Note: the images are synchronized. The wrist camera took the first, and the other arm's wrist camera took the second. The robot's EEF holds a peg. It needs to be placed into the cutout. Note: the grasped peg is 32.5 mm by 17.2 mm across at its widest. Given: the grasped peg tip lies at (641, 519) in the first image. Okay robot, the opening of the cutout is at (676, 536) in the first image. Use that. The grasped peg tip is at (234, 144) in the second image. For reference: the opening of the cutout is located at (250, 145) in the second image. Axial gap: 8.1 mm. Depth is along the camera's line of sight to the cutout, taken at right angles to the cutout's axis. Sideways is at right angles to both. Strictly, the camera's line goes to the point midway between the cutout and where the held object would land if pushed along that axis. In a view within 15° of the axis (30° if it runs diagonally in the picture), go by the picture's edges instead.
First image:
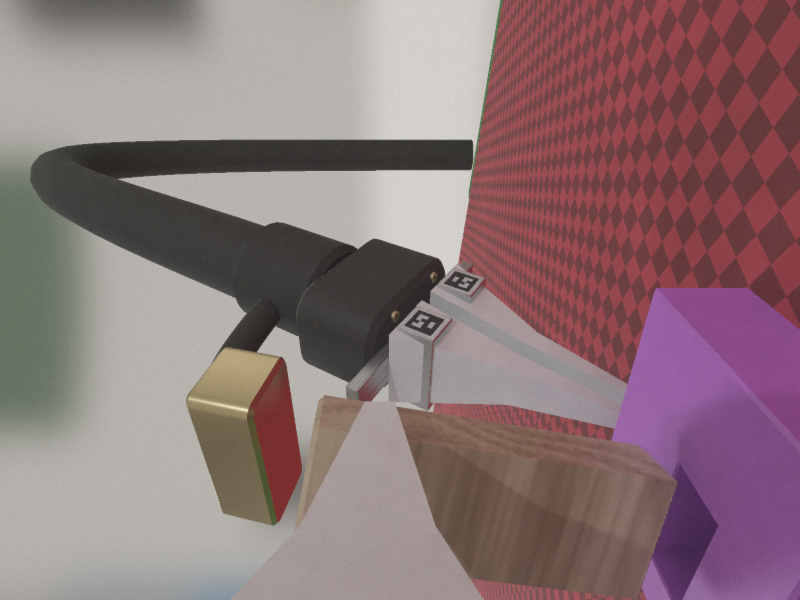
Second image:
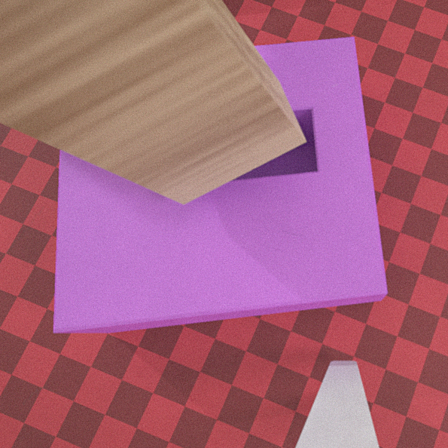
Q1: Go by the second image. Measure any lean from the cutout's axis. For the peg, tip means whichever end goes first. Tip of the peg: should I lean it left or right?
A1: Left.

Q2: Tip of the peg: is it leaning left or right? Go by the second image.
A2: Right.

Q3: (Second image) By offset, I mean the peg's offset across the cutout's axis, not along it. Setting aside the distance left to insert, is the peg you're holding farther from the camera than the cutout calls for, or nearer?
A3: Nearer

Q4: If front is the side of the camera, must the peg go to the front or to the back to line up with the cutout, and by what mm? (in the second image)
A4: To the back, 2 mm.

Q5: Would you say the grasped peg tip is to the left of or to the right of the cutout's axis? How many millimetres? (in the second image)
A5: 3 mm left

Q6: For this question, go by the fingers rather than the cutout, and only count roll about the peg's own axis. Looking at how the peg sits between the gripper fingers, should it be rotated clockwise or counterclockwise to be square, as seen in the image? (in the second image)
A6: Clockwise

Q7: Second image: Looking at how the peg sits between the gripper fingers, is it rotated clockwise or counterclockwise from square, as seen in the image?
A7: Counterclockwise

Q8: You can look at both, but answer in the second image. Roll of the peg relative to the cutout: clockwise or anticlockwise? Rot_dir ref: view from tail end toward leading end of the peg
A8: anticlockwise

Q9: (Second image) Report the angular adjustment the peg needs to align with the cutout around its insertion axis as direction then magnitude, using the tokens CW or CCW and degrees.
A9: CW 17

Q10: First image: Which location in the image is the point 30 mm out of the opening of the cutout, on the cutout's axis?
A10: (558, 536)

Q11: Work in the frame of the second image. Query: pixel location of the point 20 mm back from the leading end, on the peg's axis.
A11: (187, 106)

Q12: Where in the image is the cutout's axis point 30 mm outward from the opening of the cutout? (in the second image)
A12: (216, 82)

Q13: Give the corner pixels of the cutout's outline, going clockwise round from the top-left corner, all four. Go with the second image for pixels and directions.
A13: (185, 120), (311, 107), (317, 170), (187, 184)

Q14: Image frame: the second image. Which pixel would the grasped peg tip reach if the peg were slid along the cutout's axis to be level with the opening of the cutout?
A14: (242, 157)

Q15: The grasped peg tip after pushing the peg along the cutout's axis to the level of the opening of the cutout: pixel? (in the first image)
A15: (673, 519)

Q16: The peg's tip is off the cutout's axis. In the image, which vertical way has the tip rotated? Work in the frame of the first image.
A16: Down

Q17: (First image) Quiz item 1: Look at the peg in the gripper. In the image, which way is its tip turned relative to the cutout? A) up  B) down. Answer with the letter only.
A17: B
